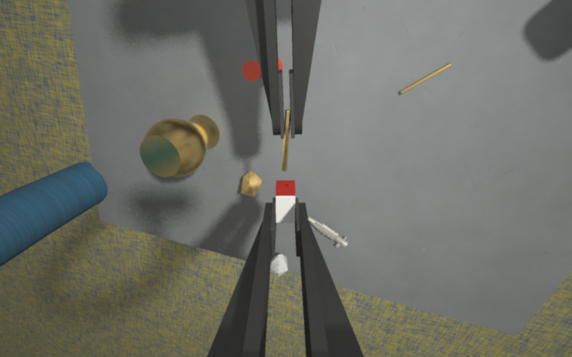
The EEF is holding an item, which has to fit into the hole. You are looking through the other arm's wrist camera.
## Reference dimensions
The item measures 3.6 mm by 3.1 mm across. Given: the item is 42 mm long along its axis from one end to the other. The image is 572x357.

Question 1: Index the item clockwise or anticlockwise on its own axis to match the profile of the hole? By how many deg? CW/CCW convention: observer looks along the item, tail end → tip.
Unclear from this view: somewhere between 76° clockwise and 12° anticlockwise. I'd look again from closer, or from another side.
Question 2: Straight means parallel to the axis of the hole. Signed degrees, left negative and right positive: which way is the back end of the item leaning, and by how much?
+3°
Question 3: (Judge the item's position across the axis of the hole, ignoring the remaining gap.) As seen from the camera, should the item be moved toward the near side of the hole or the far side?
near
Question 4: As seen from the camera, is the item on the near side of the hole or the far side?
far
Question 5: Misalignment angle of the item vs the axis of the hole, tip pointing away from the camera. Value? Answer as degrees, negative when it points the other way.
0
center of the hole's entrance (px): [285, 184]
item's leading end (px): [284, 170]
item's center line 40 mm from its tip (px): [287, 112]
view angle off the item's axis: 64°
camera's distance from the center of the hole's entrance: 19.1 cm
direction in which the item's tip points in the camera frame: [-0.06, 0.88, 0.47]
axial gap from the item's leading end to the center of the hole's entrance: 8.9 mm
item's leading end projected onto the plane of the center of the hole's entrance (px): [284, 181]
